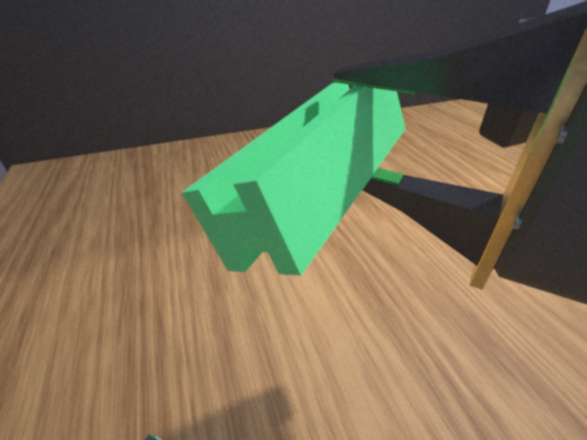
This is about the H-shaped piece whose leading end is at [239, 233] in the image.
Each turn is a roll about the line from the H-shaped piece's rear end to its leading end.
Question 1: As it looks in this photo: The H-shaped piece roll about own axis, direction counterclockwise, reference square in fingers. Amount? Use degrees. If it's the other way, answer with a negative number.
+23
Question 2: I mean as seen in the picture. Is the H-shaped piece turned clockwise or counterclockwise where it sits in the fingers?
Counterclockwise
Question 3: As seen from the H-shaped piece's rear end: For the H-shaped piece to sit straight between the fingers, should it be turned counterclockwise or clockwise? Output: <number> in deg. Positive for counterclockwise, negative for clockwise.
+23
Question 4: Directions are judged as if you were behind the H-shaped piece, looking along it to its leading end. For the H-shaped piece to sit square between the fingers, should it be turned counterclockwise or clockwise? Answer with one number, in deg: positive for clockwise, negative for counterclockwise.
-23
